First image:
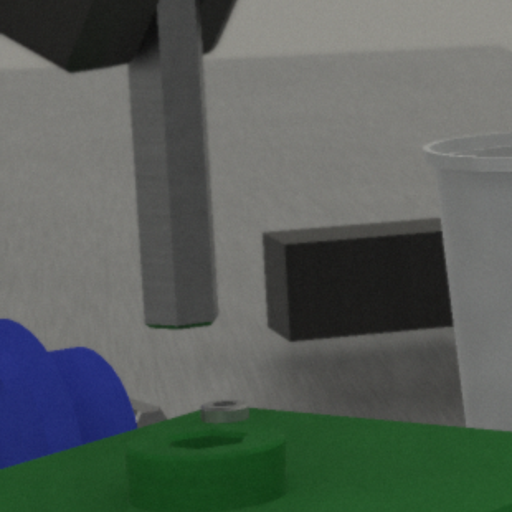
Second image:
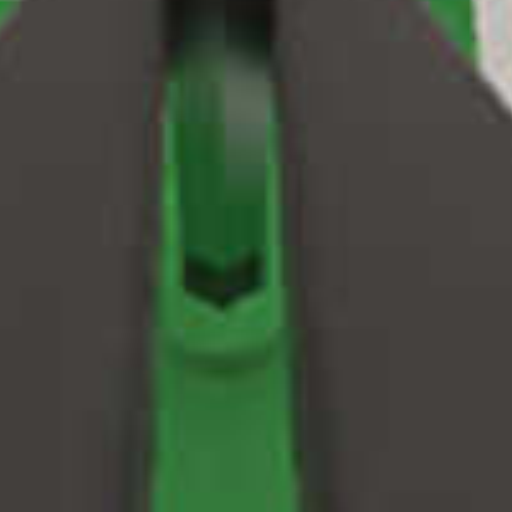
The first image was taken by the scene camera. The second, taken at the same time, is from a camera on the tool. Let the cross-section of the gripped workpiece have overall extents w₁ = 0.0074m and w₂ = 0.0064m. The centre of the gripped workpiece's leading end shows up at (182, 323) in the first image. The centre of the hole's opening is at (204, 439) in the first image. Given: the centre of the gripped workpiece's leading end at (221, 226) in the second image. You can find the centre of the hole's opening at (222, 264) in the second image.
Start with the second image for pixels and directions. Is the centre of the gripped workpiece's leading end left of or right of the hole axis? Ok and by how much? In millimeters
0.0 mm
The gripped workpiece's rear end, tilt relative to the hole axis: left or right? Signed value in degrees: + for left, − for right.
0
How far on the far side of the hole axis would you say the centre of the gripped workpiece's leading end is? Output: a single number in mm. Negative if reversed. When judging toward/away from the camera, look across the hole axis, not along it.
-1.8
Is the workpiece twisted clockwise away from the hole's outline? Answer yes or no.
No
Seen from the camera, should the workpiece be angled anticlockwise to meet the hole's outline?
No
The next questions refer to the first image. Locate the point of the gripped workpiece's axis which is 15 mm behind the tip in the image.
(172, 163)
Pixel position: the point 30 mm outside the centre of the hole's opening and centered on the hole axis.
(184, 118)
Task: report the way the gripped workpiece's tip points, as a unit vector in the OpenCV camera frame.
[0.03, 0.98, 0.18]
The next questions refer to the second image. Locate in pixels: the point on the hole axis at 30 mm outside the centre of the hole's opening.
(220, 79)
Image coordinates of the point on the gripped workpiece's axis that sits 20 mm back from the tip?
(219, 97)
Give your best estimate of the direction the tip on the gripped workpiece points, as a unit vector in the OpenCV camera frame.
[-0.03, 0.57, 0.82]
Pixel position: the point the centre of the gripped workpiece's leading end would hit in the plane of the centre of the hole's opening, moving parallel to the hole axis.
(221, 285)
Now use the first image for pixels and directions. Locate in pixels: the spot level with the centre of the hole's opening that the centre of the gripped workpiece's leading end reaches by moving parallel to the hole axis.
(189, 437)
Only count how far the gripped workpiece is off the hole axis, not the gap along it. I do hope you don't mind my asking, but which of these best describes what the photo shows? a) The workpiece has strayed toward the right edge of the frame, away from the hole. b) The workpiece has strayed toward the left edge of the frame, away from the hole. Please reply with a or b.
b
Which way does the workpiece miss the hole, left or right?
left
